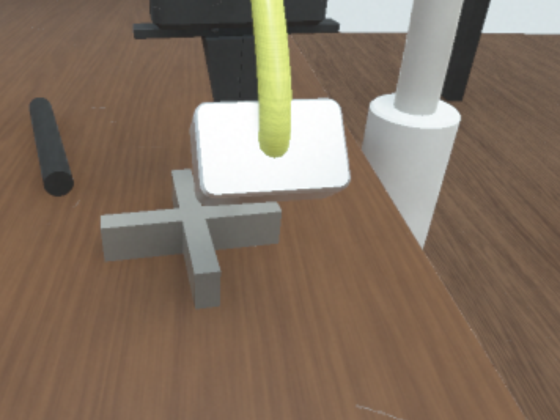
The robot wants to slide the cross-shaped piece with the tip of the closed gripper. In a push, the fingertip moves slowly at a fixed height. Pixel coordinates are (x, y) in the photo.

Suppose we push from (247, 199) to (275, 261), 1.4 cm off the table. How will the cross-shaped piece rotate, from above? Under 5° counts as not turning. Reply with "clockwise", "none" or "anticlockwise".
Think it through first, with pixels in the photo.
In the photo, it goes mostly down.
The center of mass is at (192, 229).
The push's line passes right of the center of mass.
Pushing down, right of the center of mass, turns it clockwise.
Answer: clockwise
